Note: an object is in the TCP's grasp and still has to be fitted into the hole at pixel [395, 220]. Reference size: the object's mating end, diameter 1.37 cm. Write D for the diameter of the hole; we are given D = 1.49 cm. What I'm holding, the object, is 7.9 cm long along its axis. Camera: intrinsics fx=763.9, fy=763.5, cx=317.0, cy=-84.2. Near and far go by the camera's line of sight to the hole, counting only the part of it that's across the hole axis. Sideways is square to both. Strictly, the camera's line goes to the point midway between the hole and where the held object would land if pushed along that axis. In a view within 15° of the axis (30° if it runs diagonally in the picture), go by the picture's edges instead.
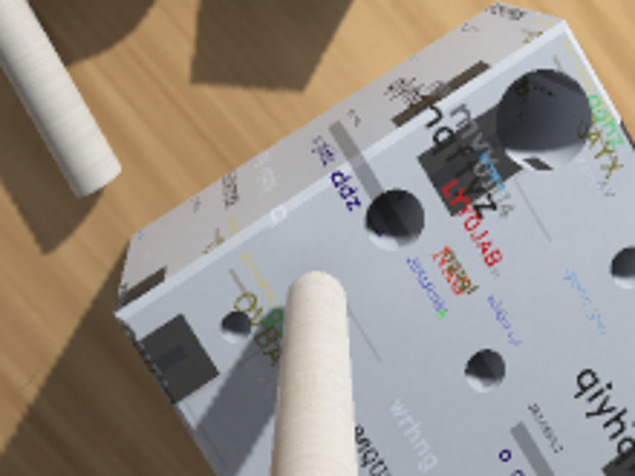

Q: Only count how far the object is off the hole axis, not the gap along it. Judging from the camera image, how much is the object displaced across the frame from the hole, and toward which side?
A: 24.6 mm toward the left
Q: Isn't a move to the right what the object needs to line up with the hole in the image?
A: Yes
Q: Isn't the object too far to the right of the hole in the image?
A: No
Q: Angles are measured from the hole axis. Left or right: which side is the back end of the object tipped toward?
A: Left
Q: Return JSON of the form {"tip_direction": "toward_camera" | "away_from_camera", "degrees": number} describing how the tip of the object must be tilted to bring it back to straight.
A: {"tip_direction": "toward_camera", "degrees": 4}
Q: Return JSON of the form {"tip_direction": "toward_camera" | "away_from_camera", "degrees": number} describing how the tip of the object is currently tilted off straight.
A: {"tip_direction": "away_from_camera", "degrees": 4}
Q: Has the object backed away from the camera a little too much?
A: Yes
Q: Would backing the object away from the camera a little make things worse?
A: Yes
